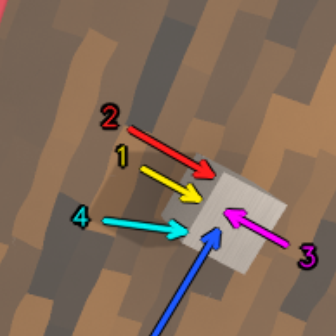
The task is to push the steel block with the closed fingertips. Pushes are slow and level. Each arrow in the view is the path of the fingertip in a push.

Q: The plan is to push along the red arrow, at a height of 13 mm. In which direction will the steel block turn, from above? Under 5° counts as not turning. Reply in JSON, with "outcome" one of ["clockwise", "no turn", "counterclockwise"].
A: {"outcome": "clockwise"}
